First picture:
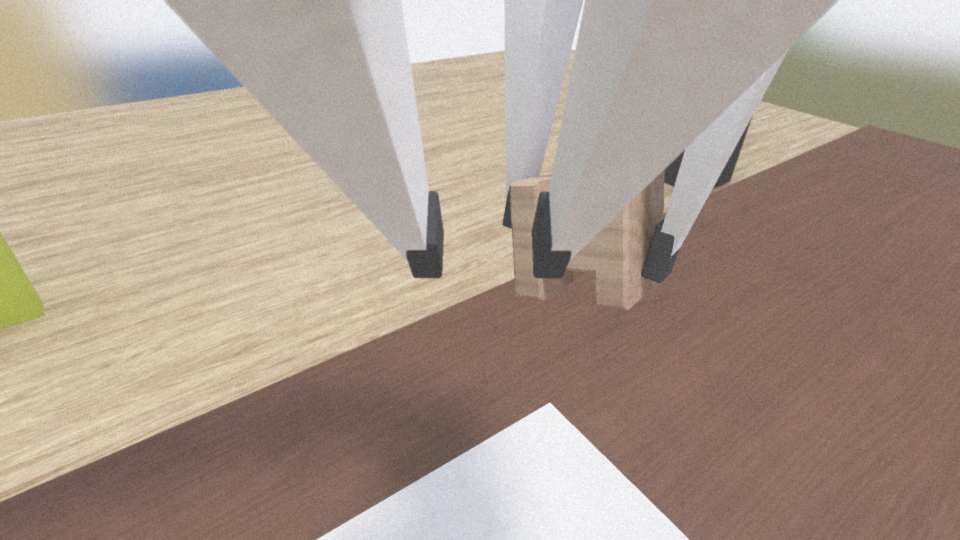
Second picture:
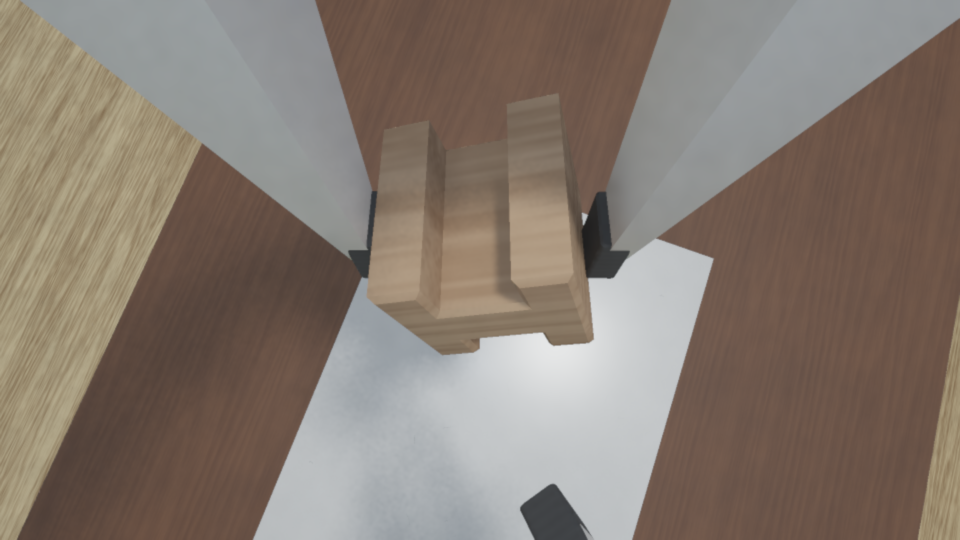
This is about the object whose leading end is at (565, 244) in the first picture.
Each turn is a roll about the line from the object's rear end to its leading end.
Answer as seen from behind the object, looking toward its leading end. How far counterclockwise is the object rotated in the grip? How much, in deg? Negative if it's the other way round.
-17
